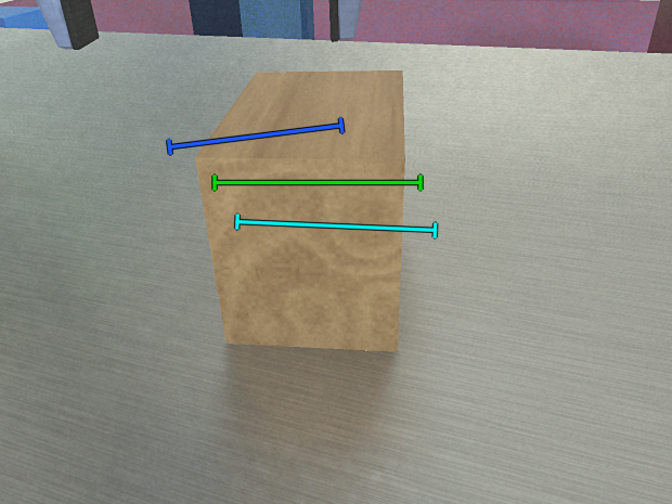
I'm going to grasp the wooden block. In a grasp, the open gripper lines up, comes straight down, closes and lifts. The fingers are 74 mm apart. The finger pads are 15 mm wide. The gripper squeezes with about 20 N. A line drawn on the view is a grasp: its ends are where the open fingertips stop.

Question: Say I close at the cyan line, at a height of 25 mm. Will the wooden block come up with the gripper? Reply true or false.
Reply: true
